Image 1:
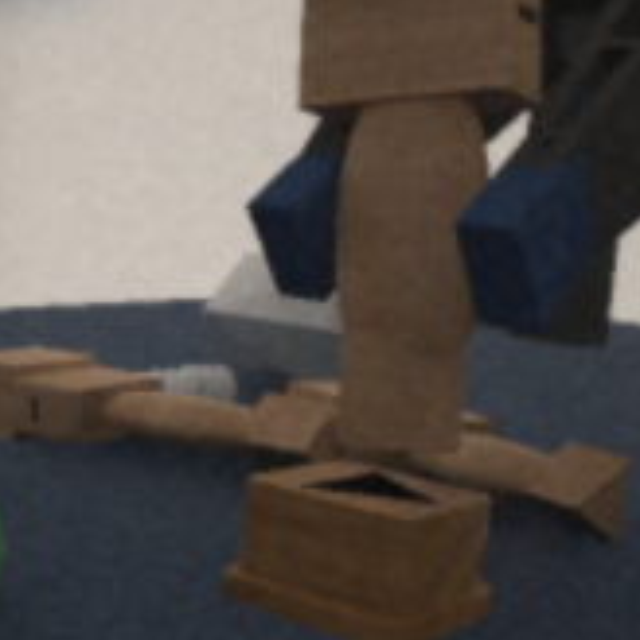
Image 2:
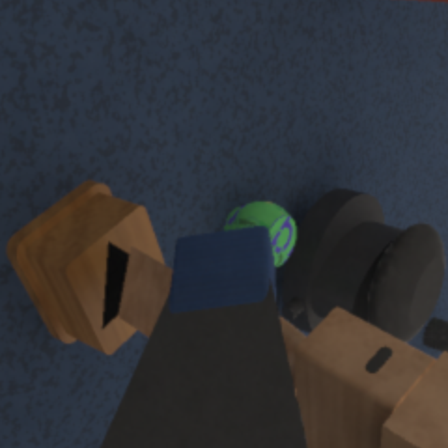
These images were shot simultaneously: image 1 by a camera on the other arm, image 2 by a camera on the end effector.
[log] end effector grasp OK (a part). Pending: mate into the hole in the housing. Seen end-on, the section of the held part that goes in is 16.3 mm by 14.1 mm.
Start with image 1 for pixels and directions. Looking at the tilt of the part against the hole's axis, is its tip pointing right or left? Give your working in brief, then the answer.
Tip at [398, 448]
50 mm back along its center line: [416, 84]
If it were straight, that would be at [435, 76]
The difference has a component of 18.1 px left
At about 7.42 px/mm, that's 18.1 / 7.42 = 2.4 mm
Its back end leans asin(2.4 / 50) = 3° that way, so its tip points right
Answer: Right
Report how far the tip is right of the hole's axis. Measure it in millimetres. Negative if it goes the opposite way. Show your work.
Tip at [398, 448], hole at [372, 487]
Gap along the axis ≈ 6.2 mm
Pushed straight in, it lands at [392, 492]
Its miss has a component of 21.2 px right
Scale that way ≈ 7.32 px/mm
Offset = 21.2 / 7.32 = 2.9 mm
Answer: 2.9
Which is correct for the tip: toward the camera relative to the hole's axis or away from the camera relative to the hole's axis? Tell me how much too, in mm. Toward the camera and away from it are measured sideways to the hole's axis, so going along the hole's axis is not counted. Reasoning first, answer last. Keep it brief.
Image 1: tip at [398, 448], hole at [372, 487]
Image 2: tip at [140, 278], hole at [125, 282]
Let g be the gap along the axis, d the offset away from image 1's camera, and s the offset to the right in image 1
s ≈ 2.9 mm
In image 1 it looks 5.6 mm out along the axis: 0.98 g + 0.21 d = 5.6
In image 2 it looks -2.0 mm across the axis (down is positive): 1.0 d - 0.05 s = -2.0
Solving: g = 6.1 mm, d = -1.9 mm
Answer: Toward, 1.9 mm
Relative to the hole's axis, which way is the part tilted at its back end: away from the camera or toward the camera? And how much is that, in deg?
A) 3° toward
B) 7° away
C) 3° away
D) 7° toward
B
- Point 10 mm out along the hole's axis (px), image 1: [380, 416]
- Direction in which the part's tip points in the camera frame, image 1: [-0.06, 1.00, 0.02]
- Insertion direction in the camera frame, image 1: [-0.09, 0.98, 0.15]
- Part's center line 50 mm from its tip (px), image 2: [334, 397]
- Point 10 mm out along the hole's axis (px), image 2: [157, 295]
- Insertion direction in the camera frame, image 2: [-0.79, -0.32, 0.53]
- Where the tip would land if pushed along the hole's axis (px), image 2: [120, 270]
